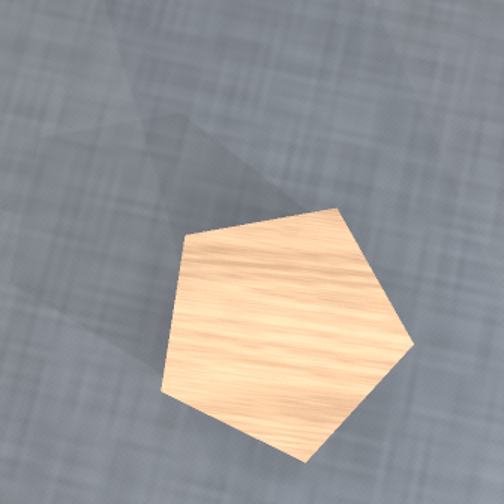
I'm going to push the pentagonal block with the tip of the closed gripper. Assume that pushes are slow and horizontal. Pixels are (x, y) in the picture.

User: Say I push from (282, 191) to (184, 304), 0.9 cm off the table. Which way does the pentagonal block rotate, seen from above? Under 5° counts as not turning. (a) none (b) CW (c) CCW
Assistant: c
